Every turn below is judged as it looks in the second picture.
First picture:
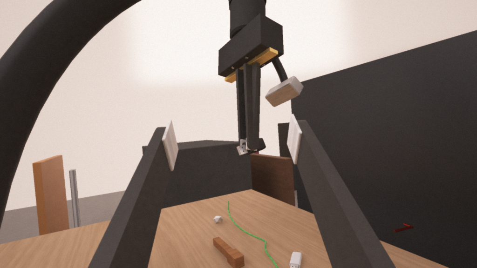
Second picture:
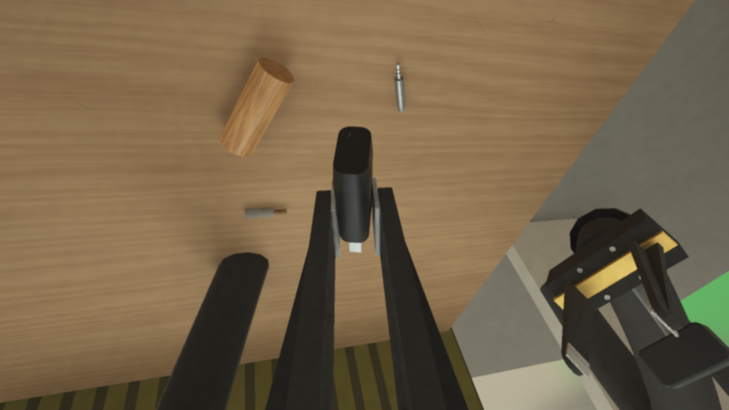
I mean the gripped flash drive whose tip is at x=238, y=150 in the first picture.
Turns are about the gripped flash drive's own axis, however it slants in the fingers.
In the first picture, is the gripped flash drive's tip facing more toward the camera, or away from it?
Toward
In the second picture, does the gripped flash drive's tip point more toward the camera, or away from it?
Away
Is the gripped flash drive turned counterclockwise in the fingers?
No
